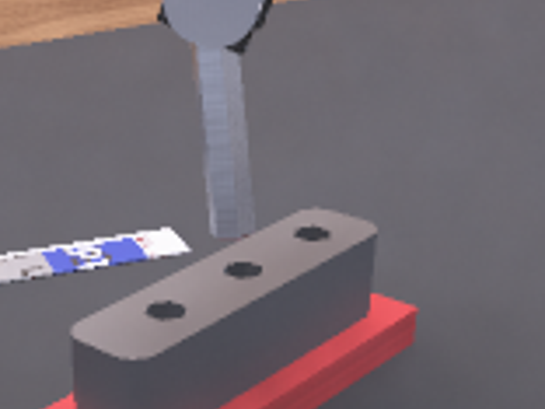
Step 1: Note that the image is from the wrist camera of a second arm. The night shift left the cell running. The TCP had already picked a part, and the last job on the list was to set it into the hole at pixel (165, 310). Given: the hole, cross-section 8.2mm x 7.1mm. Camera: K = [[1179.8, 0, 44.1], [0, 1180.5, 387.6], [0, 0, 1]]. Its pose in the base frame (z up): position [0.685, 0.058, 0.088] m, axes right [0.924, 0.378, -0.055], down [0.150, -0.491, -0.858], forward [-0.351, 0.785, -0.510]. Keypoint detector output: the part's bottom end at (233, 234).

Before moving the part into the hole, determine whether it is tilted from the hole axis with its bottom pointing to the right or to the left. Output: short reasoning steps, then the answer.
Bottom at (233, 234)
20 mm back along its center line: (221, 115)
If it were straight, that would be at (237, 119)
The difference has a component of 15.1 px to the left
At about 6.27 px/mm, that's 15.1 / 6.27 = 2.4 mm
Its top leans asin(2.4 / 20) = 7° that way, so its bottom points to the right
Answer: Right
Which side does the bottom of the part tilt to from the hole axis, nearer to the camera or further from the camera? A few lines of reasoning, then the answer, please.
If it were straight, the part would be seen about 66° from end-on
It's seen about 74° from end-on
Its top leans 74 - 66 = 8° further from the camera, so its bottom points nearer to the camera
Answer: Nearer
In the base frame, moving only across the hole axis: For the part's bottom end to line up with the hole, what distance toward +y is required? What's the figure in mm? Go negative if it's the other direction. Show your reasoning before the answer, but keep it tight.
Move to the right ≈ -11.7 mm, along [0.96, 0.27, 0.00]
Move further from the camera ≈ 6.3 mm, along [-0.27, 0.96, 0.00]
y: -11.7 × 0.27 + 6.3 × 0.96 = 2.9 mm
Answer: 2.9
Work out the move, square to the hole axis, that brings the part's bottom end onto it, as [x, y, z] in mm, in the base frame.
[-12.9, 2.9, 0.0]
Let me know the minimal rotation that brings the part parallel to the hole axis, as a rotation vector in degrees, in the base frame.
[6, 9, 0]
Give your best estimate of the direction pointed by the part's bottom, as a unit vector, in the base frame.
[0.15, -0.10, -0.98]
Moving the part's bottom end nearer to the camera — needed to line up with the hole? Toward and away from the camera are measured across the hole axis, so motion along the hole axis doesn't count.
No
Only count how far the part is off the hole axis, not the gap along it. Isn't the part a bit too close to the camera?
Yes
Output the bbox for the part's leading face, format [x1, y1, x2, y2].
[215, 229, 252, 239]
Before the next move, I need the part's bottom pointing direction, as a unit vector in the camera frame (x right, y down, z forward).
[0.16, 0.92, 0.37]
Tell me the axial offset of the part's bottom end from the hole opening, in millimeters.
17.7 mm
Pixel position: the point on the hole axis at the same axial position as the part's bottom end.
(165, 220)
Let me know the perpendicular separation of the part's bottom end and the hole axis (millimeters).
13.2 mm
